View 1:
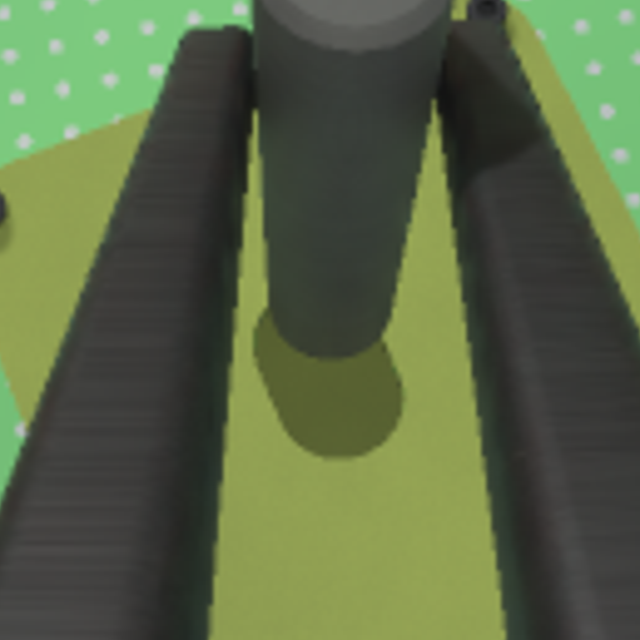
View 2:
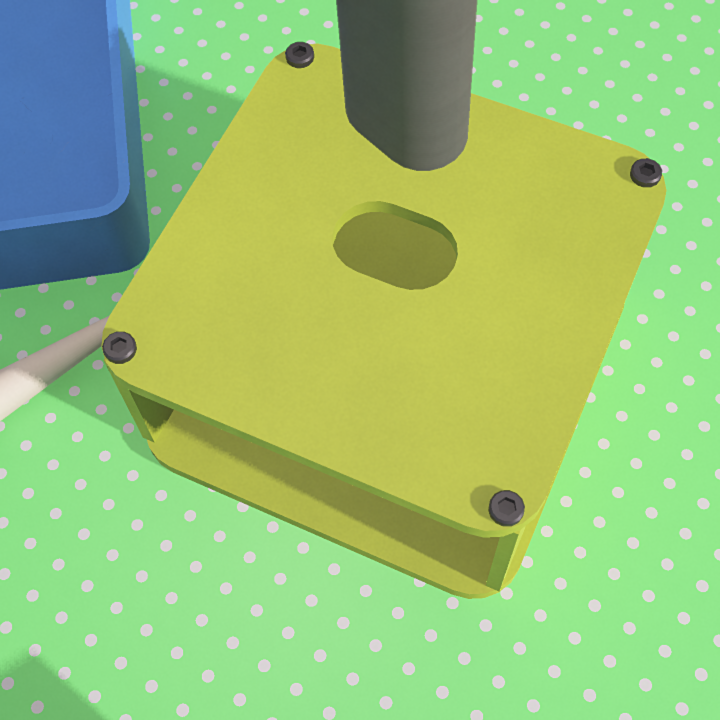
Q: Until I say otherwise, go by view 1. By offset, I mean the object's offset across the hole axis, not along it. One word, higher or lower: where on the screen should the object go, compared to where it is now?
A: lower

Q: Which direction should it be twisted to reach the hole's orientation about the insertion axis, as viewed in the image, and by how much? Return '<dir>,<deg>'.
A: counterclockwise,22

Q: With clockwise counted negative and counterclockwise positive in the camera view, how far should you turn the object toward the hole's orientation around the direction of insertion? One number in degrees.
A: +22°
